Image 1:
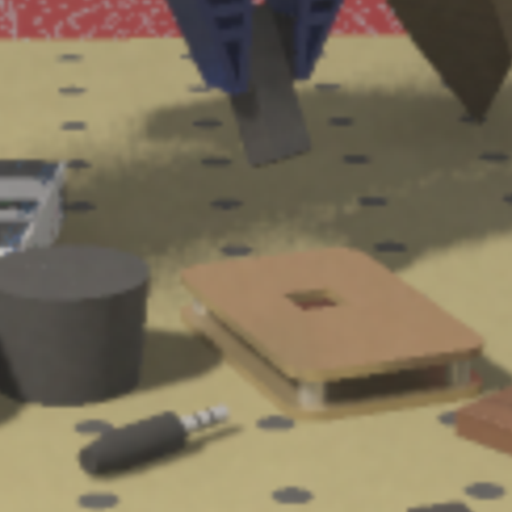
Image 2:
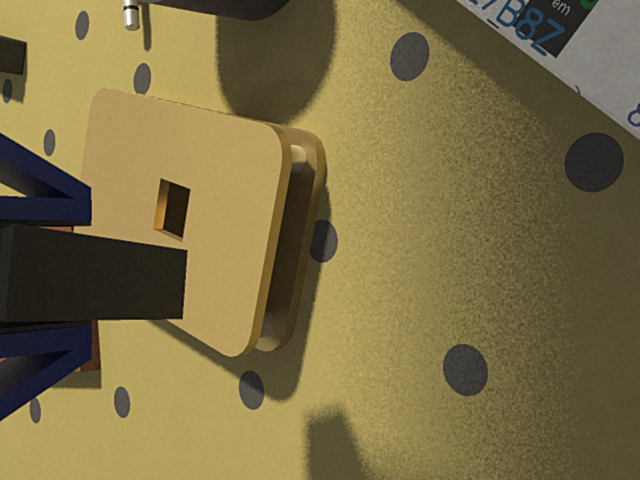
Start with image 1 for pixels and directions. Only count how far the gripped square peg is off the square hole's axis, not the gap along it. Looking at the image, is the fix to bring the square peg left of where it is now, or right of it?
The fix is to bring it right.
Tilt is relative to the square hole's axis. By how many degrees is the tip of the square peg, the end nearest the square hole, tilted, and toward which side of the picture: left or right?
17° to the right
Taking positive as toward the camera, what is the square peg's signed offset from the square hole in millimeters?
-30 mm
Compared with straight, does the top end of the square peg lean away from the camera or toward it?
away
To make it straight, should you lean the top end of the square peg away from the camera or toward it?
toward
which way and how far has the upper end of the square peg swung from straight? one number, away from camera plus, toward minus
+13°
